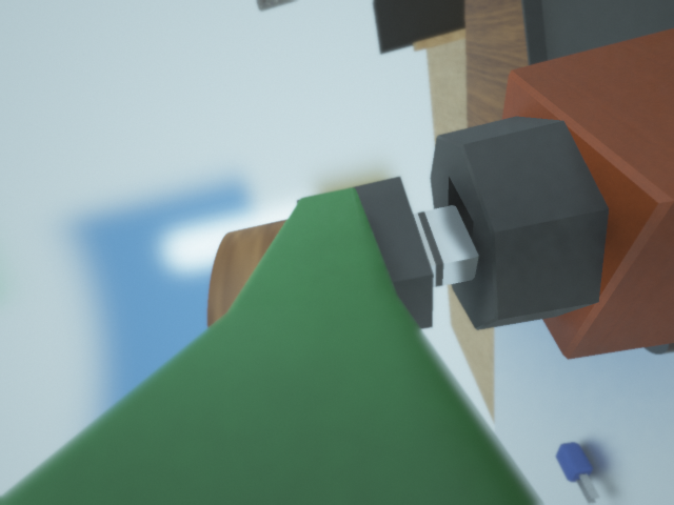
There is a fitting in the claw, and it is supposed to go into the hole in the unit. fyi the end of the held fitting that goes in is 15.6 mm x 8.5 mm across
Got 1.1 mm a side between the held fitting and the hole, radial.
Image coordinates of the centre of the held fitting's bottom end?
(465, 241)
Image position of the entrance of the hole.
(459, 214)
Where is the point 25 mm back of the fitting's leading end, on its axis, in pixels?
(357, 263)
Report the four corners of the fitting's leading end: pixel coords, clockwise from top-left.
(455, 206), (478, 255), (474, 277), (453, 229)
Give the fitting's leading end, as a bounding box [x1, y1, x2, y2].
[453, 206, 478, 277]
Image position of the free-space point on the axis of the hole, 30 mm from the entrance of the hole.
(340, 239)
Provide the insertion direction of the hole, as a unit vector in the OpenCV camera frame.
[0.97, -0.20, -0.11]
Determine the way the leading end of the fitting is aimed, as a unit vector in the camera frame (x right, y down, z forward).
[0.97, -0.20, -0.11]
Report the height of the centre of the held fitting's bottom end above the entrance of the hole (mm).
1.7
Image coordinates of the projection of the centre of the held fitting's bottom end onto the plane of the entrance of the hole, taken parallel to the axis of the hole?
(472, 239)
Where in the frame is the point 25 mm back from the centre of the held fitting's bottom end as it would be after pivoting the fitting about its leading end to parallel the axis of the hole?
(357, 263)
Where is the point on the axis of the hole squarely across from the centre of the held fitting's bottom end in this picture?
(452, 215)
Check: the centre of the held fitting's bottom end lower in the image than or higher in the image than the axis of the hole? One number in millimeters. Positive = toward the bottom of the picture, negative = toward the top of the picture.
6.6
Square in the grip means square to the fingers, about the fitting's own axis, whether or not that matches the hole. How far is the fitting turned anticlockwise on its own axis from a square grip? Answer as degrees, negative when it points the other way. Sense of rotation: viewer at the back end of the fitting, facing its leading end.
-11.2
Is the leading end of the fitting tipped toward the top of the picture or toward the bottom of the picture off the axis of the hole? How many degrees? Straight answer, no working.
0.0°
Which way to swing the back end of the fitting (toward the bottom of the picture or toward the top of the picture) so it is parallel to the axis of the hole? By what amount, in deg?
0.0°
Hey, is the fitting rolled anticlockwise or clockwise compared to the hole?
Clockwise
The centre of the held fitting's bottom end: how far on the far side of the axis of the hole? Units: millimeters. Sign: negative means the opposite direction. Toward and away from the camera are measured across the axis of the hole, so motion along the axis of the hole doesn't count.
-6.8
